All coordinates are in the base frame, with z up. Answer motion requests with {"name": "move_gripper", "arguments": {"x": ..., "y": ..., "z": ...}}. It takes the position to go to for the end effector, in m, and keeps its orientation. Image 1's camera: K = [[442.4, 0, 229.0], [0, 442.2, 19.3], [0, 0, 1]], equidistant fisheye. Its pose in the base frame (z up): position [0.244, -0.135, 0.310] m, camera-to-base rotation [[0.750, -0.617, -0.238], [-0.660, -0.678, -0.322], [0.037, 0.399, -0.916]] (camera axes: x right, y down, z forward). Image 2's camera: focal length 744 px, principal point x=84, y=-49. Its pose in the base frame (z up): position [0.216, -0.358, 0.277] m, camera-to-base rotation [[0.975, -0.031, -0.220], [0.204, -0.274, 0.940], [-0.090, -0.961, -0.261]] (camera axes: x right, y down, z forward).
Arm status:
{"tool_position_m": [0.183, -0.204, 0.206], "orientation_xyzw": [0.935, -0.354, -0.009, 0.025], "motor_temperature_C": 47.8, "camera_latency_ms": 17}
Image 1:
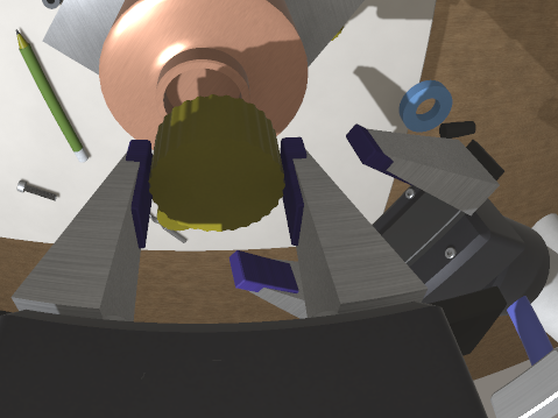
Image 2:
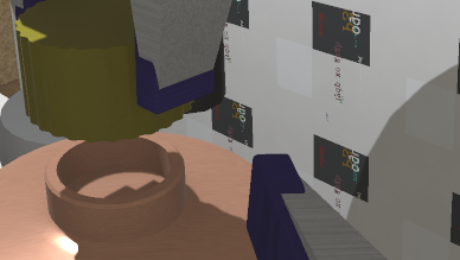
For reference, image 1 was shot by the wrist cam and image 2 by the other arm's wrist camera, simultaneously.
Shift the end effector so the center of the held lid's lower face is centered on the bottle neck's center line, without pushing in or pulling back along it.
{"name": "move_gripper", "arguments": {"x": 0.182, "y": -0.199, "z": 0.206}}
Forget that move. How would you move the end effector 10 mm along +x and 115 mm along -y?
{"name": "move_gripper", "arguments": {"x": 0.193, "y": -0.319, "z": 0.206}}
